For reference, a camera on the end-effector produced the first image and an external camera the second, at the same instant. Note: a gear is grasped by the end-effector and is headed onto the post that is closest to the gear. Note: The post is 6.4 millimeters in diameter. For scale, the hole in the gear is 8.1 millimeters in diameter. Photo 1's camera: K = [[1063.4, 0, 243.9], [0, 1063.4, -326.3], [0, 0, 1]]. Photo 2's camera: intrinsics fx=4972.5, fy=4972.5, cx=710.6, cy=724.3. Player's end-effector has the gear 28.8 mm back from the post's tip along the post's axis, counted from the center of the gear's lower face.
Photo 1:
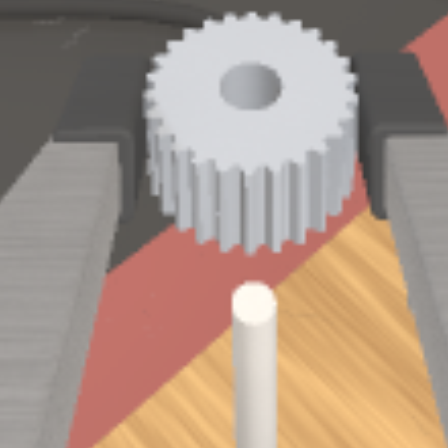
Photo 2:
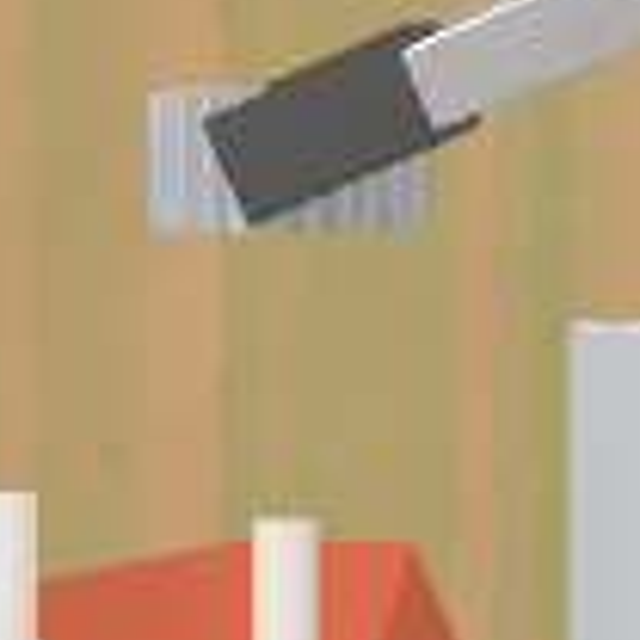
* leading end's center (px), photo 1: (251, 162)
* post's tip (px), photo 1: (253, 303)
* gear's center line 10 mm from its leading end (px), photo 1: (250, 105)
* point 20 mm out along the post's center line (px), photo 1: (252, 204)
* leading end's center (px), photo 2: (289, 227)
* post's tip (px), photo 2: (283, 521)
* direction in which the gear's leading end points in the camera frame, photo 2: [0.00, 0.99, 0.13]
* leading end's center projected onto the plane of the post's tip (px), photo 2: (290, 521)
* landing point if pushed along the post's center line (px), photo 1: (254, 307)
